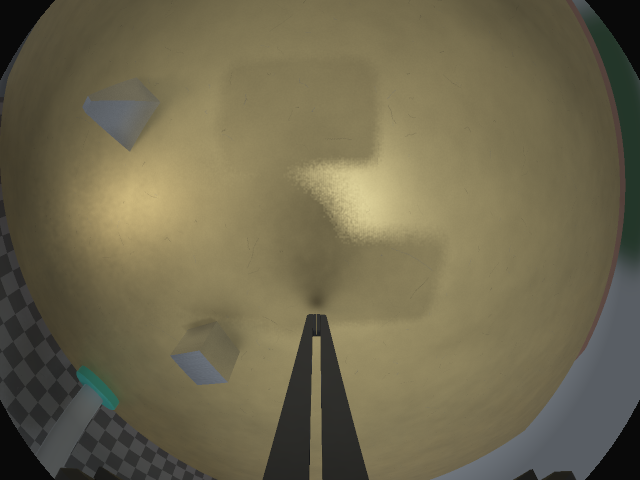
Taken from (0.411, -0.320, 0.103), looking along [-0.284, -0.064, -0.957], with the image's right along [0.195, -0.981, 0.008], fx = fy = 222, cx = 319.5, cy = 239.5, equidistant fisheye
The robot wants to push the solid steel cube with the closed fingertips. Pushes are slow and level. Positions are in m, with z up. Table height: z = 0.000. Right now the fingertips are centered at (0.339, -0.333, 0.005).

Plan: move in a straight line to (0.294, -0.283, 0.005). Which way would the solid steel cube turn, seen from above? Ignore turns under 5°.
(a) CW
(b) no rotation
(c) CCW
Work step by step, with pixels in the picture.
The push goes from (316, 316) to (229, 353).
In the picture, it goes mostly left.
The center of mass is at (206, 354). Projected to the push's height, it's at (210, 345).
The push's line passes below the center of mass.
Pushing left, below the center of mass, turns it clockwise.
Answer: a

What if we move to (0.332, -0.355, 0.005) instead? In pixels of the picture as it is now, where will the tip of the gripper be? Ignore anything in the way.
(352, 331)

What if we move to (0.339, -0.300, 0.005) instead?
(257, 305)

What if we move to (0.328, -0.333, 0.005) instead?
(313, 331)
